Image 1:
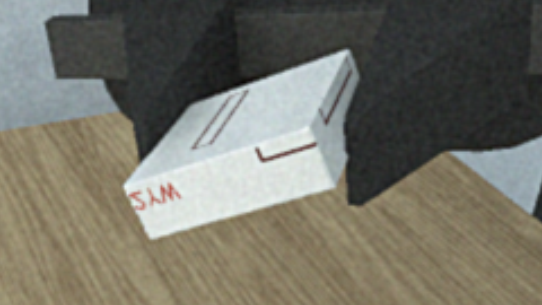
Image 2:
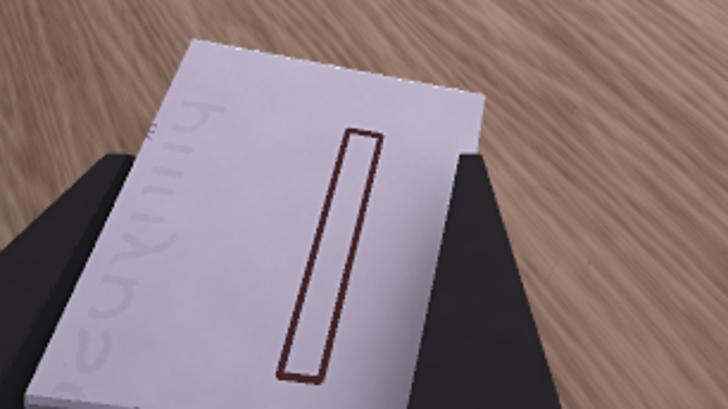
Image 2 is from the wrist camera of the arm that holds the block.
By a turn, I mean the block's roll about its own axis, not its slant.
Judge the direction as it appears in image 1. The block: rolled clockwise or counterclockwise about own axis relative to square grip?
Counterclockwise
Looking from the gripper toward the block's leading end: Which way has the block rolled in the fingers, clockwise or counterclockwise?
Clockwise
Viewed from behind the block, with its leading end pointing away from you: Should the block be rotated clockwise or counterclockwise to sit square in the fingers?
Counterclockwise
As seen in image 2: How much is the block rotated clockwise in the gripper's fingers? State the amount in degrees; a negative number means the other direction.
19
